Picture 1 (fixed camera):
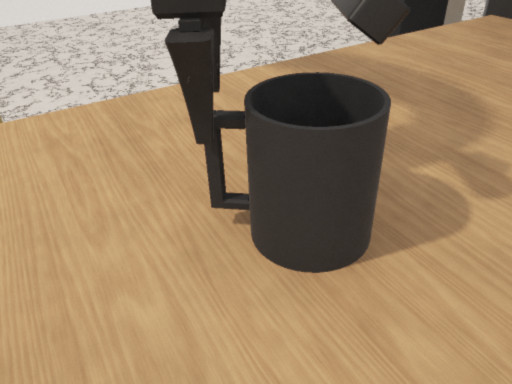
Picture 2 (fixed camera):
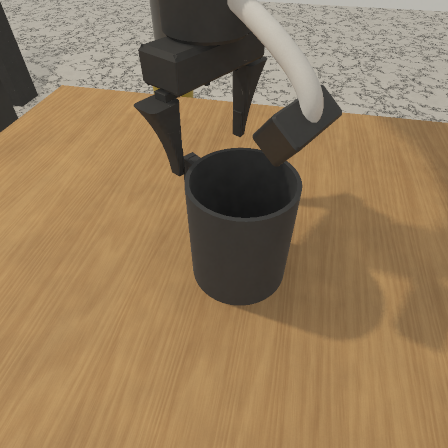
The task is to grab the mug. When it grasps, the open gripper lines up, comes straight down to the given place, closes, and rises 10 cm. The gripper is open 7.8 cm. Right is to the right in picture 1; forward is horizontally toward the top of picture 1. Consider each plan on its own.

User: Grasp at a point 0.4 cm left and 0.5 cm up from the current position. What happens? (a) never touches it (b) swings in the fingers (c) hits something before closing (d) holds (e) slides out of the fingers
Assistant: e

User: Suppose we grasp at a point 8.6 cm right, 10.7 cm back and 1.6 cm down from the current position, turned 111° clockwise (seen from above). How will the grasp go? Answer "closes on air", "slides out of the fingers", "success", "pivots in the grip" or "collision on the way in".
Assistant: closes on air

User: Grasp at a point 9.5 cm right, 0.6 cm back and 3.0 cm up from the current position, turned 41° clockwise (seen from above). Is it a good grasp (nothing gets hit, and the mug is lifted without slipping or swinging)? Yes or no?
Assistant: No

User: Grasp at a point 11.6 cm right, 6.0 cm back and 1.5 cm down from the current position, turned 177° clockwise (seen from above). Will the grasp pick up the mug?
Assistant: No.

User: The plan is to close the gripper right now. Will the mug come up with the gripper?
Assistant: No

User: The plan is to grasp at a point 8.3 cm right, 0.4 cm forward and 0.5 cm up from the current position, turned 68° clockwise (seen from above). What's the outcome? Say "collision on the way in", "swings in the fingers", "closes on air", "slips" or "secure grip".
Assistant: collision on the way in

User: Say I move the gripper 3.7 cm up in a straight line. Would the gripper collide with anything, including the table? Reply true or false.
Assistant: false
